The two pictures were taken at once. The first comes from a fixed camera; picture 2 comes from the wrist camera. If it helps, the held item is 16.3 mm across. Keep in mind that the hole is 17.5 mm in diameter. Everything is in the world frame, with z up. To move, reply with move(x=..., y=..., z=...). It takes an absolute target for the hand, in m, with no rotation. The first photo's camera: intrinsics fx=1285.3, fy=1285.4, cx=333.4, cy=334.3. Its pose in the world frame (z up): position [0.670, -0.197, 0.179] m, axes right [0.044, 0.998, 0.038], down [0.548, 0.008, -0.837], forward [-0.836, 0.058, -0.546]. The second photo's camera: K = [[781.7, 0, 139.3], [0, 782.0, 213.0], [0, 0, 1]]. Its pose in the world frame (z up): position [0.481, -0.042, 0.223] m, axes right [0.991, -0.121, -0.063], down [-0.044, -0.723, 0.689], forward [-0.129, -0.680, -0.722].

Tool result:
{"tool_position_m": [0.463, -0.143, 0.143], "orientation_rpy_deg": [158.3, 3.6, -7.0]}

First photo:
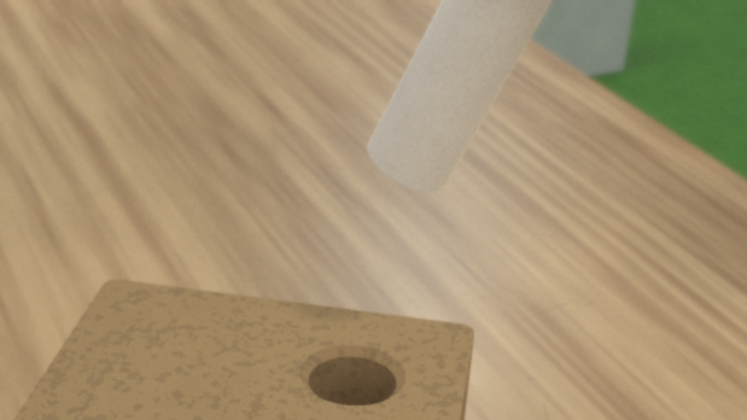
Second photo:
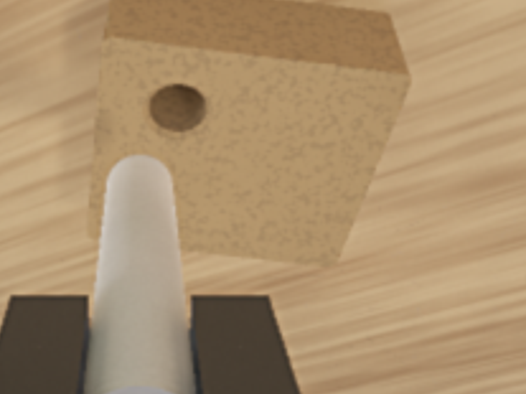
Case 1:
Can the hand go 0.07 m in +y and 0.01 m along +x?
move(x=0.473, y=-0.073, z=0.143)
